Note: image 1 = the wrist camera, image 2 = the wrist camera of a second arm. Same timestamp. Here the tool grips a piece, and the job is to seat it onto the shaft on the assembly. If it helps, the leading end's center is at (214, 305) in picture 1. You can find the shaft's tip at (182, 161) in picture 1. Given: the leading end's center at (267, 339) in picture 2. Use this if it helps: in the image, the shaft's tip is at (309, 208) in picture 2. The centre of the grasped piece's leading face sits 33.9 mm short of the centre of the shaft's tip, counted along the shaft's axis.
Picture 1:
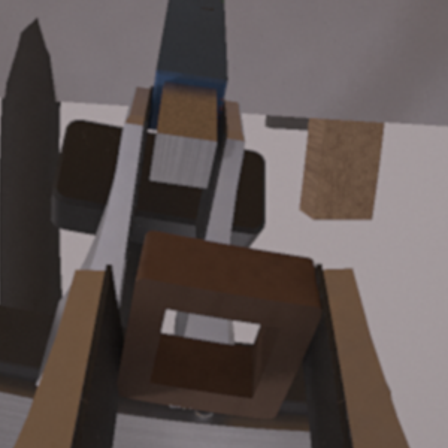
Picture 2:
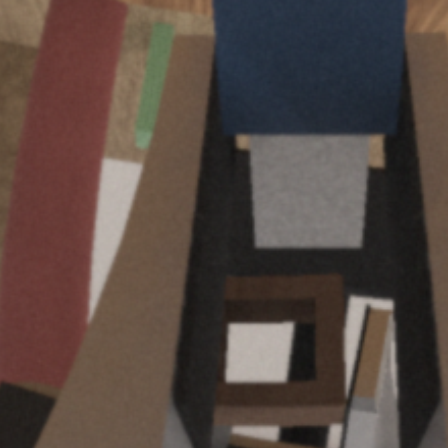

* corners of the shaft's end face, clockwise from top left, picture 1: (156, 133), (216, 141), (206, 188), (149, 180)
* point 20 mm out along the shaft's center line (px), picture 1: (175, 243)
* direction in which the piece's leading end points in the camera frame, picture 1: [0.10, -0.40, 0.91]
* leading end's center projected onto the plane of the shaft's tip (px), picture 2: (259, 183)
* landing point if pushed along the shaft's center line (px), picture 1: (216, 149)
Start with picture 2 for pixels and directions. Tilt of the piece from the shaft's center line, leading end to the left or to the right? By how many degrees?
3° left
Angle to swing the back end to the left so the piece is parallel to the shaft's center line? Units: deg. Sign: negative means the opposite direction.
+3
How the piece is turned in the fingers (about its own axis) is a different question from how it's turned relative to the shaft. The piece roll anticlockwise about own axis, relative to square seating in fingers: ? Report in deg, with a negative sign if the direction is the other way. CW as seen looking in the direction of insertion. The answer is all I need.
-12
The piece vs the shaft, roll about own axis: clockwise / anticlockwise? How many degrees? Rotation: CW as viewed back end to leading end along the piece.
1° clockwise
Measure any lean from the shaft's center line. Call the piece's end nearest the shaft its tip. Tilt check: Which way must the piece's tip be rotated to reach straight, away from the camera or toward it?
The tip must be rotated 8° away from the camera.
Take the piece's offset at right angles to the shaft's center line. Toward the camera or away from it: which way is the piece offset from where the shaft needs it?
Away
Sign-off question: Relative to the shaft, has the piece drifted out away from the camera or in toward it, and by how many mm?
Out away from the camera, 4 mm
